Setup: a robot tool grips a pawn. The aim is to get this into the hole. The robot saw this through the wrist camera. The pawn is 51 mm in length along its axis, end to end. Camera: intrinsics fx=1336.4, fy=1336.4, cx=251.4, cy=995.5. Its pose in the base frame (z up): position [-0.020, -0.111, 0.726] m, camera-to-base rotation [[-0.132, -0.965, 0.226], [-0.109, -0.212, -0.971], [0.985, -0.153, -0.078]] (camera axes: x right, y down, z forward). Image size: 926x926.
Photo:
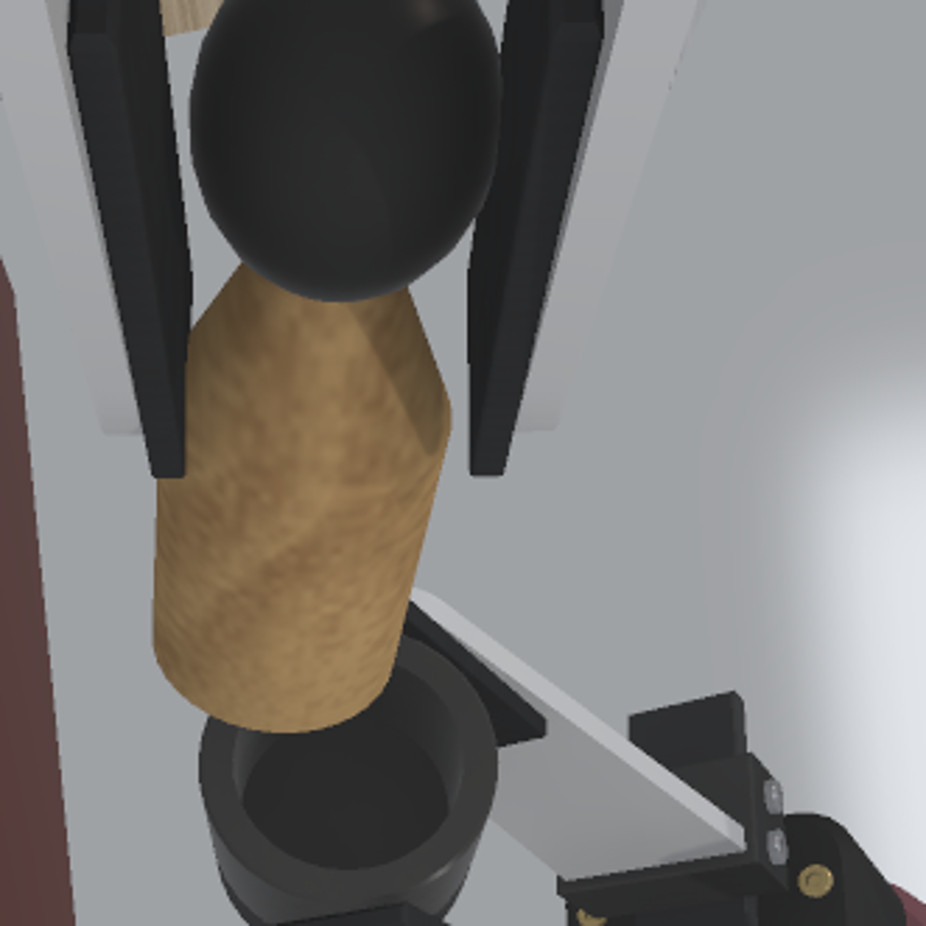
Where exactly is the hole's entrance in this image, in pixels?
[347, 760]

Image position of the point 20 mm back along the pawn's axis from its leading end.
[301, 442]

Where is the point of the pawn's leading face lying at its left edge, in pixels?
[158, 636]

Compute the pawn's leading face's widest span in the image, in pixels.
230

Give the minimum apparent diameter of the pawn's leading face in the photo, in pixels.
164

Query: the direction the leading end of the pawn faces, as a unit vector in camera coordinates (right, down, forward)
[-0.09, 0.52, 0.85]

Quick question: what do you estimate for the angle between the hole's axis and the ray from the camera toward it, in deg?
23

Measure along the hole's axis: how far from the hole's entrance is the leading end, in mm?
10.4 mm

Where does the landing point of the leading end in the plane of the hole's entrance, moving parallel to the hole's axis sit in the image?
[276, 698]

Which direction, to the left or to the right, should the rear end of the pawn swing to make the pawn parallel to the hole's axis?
Left

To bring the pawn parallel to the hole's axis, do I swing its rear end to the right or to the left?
Left

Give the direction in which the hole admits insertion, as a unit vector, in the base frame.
[0.00, -1.00, -0.06]

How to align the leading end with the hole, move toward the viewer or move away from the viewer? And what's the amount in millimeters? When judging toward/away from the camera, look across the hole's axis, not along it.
6.3 mm toward

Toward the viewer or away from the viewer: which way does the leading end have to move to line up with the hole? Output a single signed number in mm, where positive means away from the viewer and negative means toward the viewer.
-6.3

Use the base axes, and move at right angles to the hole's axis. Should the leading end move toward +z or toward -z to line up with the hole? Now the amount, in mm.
5.6 mm +z

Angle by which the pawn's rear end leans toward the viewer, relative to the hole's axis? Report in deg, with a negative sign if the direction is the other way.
-19

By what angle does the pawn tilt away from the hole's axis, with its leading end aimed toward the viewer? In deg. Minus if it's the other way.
19

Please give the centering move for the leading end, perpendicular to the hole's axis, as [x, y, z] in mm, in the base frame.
[-7.1, -0.4, 5.6]

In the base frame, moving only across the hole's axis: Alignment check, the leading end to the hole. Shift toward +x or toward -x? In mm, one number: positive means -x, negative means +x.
7.1

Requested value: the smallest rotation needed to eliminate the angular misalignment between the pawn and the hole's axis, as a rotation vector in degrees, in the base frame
[-10, -1, 17]
